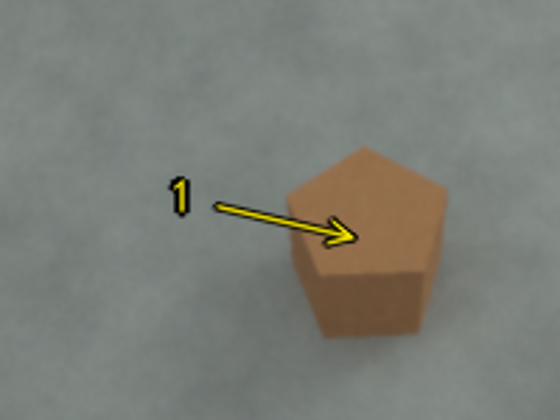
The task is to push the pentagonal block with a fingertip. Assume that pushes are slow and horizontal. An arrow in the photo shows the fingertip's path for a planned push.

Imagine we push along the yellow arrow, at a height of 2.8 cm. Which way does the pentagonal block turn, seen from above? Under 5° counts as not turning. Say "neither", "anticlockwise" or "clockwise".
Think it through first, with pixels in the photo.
The push goes from [217, 206] to [351, 237].
In the photo, it goes mostly right.
The center of mass is at [368, 248]. Projected to the push's height, it's at [368, 236].
The push's line passes through the center of mass.
Pushing right, through the center of mass, slides it with almost no turn.
Answer: neither
